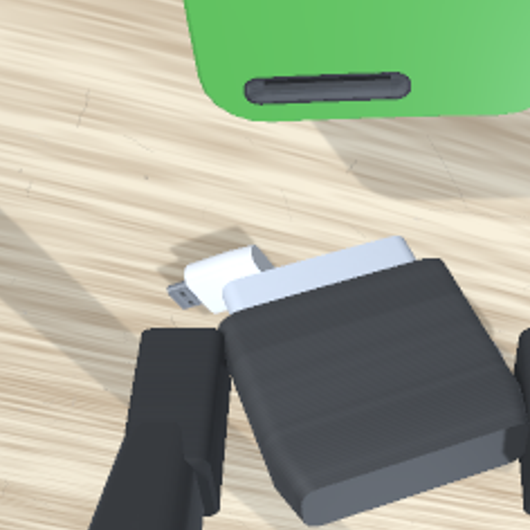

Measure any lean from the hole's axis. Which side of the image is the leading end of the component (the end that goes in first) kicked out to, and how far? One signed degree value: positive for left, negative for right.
20°
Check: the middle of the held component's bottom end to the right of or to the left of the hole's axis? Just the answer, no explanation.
left
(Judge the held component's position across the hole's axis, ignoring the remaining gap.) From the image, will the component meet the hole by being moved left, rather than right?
No
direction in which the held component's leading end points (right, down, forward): [-0.36, -0.72, 0.60]
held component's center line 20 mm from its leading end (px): (367, 372)
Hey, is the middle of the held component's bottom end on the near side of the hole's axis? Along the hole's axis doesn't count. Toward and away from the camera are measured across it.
yes
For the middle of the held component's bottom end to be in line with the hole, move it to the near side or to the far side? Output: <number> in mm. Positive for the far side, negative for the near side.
4
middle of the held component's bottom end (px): (314, 268)
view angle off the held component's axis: 46 degrees
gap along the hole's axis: 43 mm
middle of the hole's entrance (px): (327, 88)
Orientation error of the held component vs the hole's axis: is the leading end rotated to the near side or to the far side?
far side
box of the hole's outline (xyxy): [246, 74, 407, 102]
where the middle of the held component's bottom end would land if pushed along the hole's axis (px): (322, 67)
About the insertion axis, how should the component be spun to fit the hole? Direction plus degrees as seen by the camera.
CCW 2°
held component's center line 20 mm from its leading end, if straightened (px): (310, 390)
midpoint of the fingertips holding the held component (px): (371, 357)
